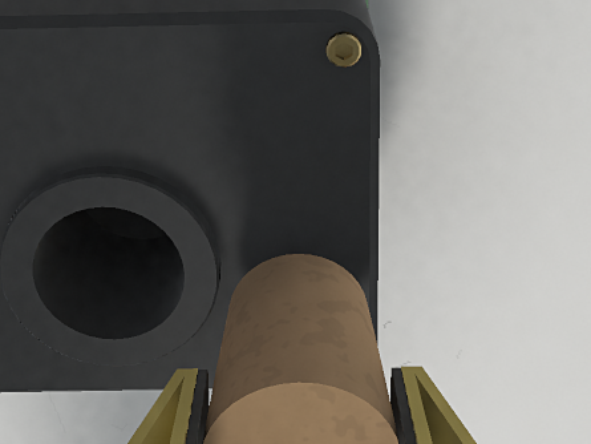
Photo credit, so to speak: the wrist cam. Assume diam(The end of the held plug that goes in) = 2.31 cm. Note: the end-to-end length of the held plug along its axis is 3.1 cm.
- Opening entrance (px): (108,274)
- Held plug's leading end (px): (298,315)
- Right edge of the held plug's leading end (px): (366,324)
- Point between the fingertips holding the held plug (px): (300,412)
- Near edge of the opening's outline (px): (116,208)
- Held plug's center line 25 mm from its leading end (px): (300,430)
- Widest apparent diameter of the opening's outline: 152 px
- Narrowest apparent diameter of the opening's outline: 130 px
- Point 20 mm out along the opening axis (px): (81,355)
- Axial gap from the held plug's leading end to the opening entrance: 4.2 mm
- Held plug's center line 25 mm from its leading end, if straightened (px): (300,430)
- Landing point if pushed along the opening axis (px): (298,299)
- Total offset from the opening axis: 29.8 mm
